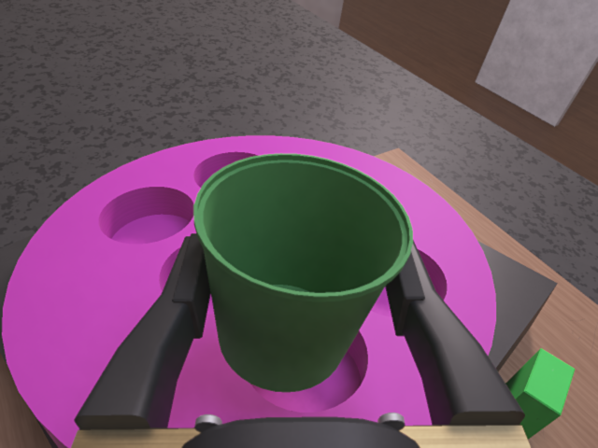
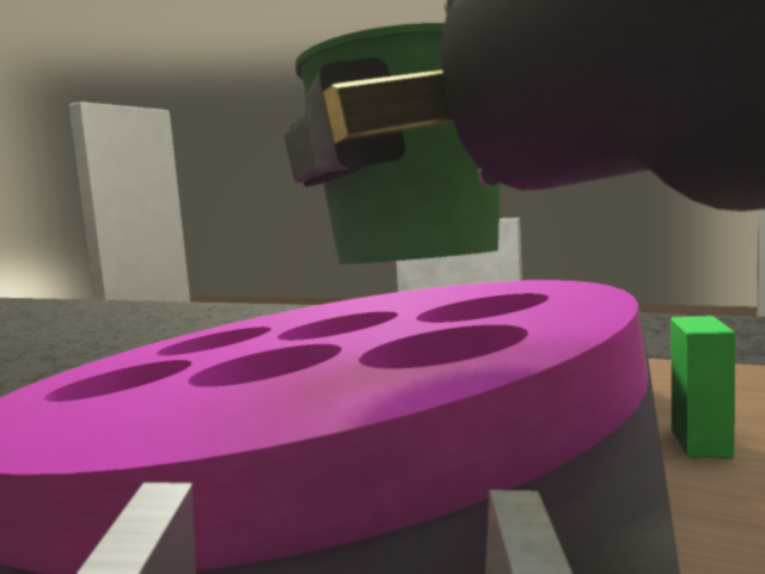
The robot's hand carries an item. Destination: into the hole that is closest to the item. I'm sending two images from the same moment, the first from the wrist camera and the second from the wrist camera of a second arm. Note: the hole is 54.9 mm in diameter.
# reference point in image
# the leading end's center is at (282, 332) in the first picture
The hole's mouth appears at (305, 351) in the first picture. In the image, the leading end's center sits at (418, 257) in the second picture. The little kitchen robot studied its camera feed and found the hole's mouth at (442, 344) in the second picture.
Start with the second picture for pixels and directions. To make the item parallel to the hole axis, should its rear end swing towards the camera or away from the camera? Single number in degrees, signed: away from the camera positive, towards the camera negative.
-2
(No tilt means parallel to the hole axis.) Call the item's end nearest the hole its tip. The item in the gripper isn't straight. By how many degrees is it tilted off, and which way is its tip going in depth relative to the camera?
2°, tip toward the camera
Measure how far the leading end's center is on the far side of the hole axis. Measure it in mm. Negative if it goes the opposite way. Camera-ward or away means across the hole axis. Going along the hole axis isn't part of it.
-15.6
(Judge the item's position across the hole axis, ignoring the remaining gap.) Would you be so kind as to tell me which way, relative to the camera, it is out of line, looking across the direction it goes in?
Toward the camera
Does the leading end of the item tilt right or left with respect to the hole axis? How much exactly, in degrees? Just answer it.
left, 5°
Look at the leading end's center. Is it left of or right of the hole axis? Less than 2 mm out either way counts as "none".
left
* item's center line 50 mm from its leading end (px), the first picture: (301, 231)
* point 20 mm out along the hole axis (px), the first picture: (307, 322)
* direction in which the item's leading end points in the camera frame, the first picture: [-0.14, 0.76, 0.64]
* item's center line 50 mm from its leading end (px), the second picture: (404, 84)
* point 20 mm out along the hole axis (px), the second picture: (431, 283)
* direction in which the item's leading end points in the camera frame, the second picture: [0.08, 0.99, 0.07]
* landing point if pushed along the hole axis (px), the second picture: (435, 356)
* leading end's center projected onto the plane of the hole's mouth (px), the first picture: (281, 376)
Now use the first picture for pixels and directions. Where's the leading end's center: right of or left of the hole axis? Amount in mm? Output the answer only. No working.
left, 9.3 mm
